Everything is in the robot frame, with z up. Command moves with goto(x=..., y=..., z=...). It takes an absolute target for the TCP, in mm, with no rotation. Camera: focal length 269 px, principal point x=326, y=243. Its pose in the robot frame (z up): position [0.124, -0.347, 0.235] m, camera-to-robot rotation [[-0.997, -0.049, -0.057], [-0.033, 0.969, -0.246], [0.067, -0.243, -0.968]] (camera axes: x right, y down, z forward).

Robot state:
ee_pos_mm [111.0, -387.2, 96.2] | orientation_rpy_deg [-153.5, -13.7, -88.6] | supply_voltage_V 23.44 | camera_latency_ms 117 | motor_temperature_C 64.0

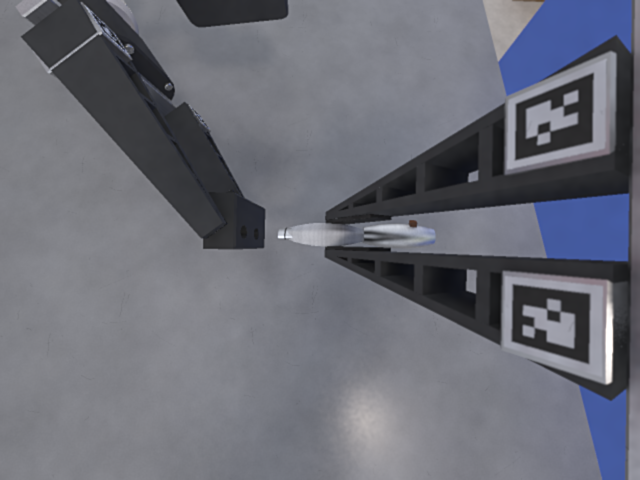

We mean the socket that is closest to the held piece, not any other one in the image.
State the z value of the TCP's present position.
96.2 mm
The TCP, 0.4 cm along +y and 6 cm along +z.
goto(x=111.0, y=-383.2, z=156.2)
